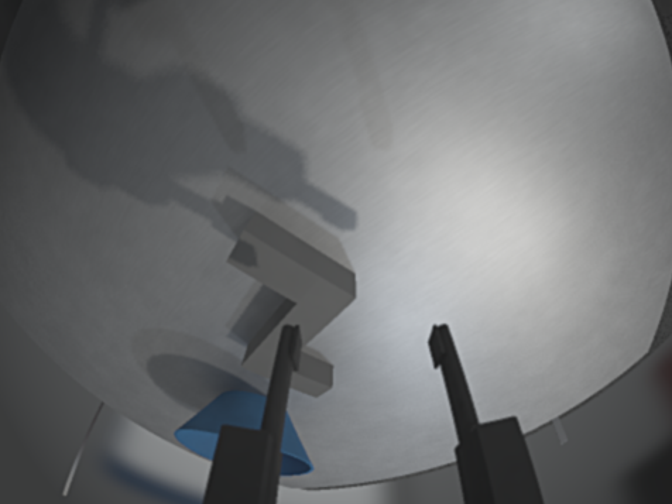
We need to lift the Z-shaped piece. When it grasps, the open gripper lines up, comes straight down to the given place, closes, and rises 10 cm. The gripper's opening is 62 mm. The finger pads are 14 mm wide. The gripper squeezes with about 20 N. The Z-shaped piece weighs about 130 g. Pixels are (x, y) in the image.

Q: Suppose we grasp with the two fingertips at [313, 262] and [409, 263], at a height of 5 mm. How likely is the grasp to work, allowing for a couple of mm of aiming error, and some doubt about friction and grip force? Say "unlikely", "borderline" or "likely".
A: unlikely
